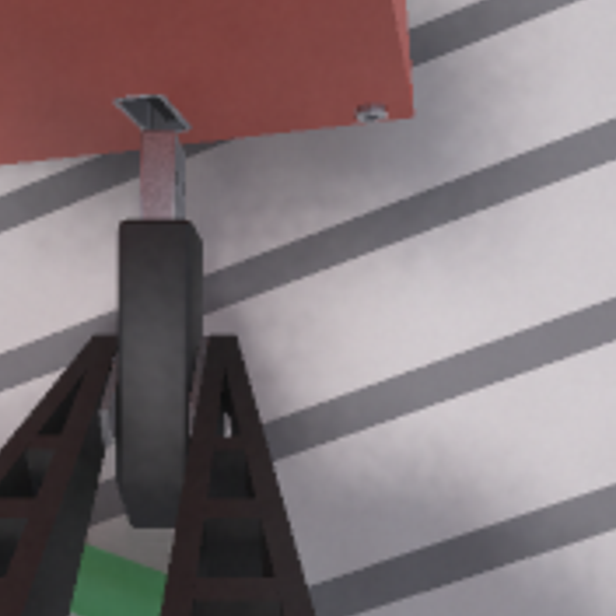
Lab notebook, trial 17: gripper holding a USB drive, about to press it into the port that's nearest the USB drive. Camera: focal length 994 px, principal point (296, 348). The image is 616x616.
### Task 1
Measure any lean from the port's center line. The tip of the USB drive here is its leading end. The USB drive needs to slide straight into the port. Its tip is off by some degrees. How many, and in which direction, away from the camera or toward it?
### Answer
4 degrees, toward the camera.

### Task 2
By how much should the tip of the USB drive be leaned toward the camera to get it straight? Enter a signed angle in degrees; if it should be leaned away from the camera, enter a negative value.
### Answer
-4°

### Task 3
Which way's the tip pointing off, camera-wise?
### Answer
Toward the camera.

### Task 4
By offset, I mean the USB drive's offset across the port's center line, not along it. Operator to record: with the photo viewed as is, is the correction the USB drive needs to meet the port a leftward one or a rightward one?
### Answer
Leftward

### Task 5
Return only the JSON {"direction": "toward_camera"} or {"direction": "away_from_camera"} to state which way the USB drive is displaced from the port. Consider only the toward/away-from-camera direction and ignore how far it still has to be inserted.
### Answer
{"direction": "away_from_camera"}

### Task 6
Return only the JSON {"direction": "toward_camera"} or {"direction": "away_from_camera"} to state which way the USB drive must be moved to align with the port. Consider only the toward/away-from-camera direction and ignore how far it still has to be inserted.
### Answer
{"direction": "toward_camera"}

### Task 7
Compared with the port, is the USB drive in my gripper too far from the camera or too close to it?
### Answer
It's too far from the camera.

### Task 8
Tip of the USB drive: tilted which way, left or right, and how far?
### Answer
3° to the right
